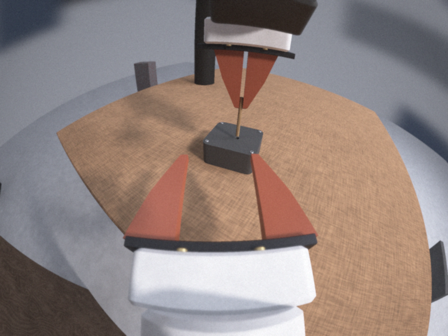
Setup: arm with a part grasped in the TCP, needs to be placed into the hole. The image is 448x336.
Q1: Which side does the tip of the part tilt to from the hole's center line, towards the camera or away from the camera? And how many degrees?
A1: 3° towards
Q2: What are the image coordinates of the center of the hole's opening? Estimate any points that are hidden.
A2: x=237, y=138
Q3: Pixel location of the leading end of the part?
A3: x=237, y=135
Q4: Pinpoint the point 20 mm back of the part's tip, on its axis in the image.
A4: x=238, y=120
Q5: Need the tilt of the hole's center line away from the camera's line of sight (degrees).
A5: 58
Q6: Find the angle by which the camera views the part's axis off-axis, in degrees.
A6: 62
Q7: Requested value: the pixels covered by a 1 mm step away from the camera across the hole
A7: 0.4
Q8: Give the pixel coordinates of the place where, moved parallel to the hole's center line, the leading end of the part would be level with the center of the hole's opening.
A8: x=236, y=138
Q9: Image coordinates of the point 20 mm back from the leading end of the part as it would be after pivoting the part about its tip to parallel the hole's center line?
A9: x=238, y=121
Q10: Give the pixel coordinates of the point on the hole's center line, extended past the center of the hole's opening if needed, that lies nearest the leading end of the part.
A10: x=237, y=134
